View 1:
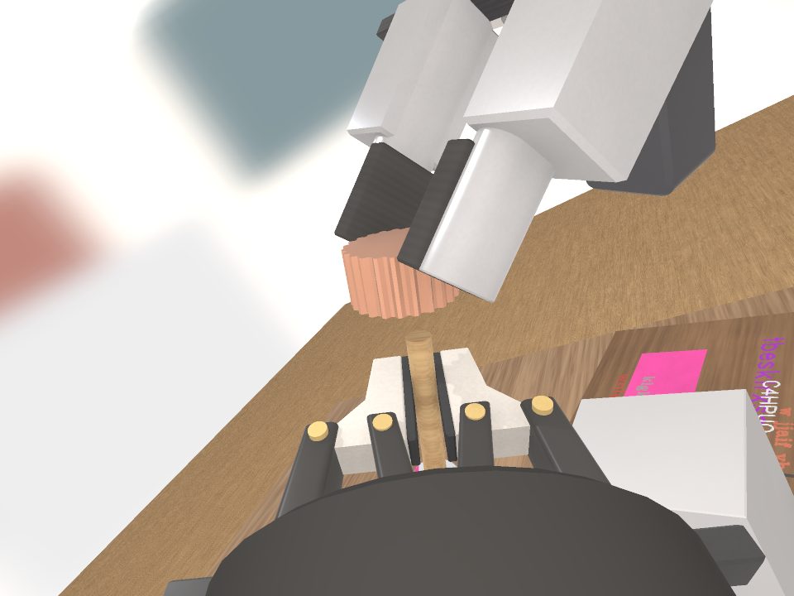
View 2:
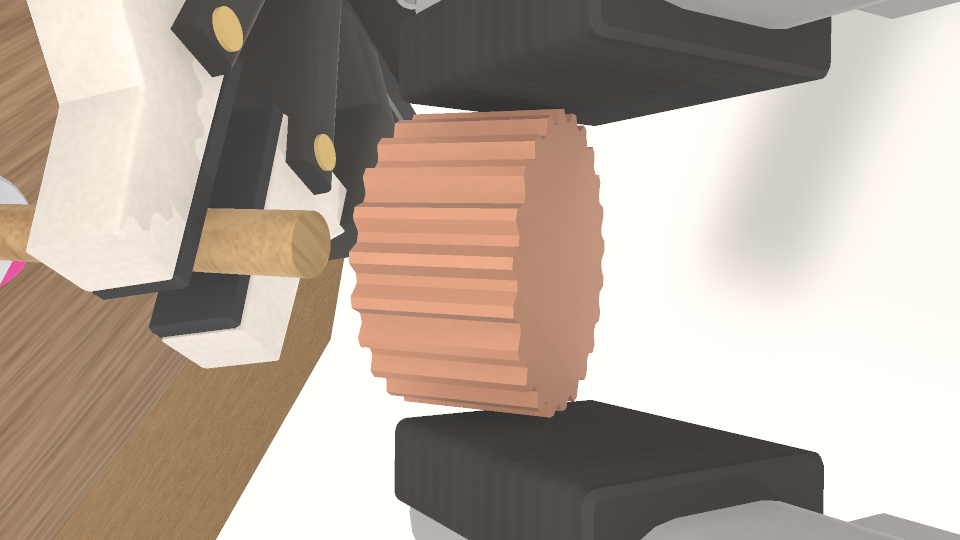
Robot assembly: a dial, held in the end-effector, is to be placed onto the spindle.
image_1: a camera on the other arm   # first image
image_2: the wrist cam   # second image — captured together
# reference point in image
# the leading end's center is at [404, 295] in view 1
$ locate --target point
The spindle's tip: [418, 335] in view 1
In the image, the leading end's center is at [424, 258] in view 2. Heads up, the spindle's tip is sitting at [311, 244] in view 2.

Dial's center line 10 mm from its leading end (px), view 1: [399, 256]
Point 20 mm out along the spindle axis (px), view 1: [408, 261]
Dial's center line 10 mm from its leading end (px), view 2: [525, 262]
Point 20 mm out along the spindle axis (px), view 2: [503, 252]
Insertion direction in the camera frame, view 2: [-0.92, -0.05, 0.39]
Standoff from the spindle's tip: 11.4 mm
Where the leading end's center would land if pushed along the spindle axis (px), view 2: [321, 254]
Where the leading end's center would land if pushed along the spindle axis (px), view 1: [410, 336]
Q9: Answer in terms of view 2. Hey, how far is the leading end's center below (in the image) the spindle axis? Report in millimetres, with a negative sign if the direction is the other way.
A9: 0.9
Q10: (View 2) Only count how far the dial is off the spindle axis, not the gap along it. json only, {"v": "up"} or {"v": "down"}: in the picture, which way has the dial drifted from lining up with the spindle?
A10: {"v": "down"}
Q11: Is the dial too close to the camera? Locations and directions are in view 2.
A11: No.
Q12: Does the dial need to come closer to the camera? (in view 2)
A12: Yes.
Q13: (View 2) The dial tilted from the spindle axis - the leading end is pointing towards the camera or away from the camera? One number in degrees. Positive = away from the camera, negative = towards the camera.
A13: 0
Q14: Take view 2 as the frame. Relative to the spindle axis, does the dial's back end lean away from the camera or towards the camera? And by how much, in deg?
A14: 0°
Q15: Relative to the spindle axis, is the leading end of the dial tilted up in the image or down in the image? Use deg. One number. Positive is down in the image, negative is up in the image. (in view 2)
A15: 0
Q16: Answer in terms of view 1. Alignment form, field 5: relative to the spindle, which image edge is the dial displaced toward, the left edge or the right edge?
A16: Left edge
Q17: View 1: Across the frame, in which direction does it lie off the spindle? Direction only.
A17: left
